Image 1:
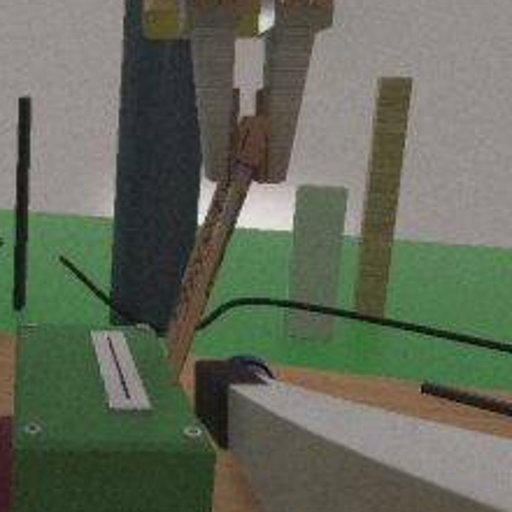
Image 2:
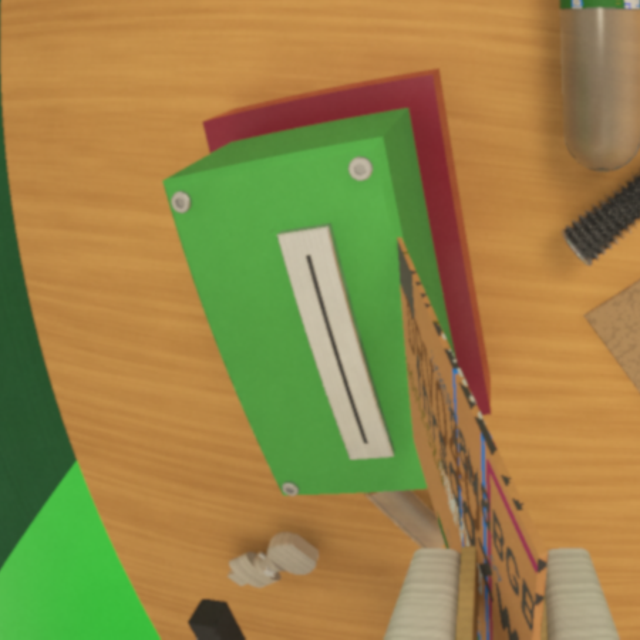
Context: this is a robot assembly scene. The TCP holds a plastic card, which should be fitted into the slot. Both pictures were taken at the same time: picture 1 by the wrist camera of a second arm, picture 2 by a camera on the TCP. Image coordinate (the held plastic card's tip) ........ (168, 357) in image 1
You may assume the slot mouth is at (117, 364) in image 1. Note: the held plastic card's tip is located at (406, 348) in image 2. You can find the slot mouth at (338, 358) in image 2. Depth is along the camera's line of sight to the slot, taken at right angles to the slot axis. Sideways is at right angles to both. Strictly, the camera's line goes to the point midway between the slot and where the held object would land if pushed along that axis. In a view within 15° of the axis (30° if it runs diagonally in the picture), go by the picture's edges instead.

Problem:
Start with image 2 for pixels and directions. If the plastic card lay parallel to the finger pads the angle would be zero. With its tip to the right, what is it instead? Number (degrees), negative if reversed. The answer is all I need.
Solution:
-17

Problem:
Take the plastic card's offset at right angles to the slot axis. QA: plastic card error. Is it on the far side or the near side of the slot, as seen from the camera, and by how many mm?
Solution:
Near side, 10.1 mm

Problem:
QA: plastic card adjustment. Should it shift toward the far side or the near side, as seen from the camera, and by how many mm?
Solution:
Far side, 10.1 mm

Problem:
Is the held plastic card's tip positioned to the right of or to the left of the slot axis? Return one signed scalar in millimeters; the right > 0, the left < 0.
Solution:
+14.8

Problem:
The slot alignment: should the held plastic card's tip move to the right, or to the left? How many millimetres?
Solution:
Left, 14.8 mm

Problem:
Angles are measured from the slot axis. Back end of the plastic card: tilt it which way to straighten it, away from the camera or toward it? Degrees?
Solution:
Away from the camera, 7°

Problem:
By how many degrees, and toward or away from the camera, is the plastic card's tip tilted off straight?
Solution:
7 degrees, away from the camera.

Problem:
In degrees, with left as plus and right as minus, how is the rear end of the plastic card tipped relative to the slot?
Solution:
-14°

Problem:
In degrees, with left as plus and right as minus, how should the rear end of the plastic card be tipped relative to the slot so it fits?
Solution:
+14°

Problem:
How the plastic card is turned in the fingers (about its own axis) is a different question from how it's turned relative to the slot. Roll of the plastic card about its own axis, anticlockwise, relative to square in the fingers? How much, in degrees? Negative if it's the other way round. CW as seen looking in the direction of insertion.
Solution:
0

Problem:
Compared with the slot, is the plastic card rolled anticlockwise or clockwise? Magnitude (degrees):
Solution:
Clockwise, 8°

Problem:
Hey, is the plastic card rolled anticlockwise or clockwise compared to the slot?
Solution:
Clockwise
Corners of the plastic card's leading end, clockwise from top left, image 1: (163, 334), (165, 335), (175, 386), (172, 385)
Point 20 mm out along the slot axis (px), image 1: (120, 307)
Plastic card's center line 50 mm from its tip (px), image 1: (218, 220)
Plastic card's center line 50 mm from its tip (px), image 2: (457, 497)
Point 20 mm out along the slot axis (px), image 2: (318, 409)
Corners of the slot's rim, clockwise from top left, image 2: (306, 259), (311, 258), (367, 440), (362, 440)
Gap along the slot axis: 1.9 mm
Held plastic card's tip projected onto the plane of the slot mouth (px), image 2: (407, 344)
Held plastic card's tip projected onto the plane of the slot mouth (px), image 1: (168, 363)

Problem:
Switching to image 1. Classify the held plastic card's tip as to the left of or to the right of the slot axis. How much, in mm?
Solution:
Right, 17.2 mm

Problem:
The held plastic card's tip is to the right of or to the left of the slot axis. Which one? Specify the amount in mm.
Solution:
Right, 17.2 mm
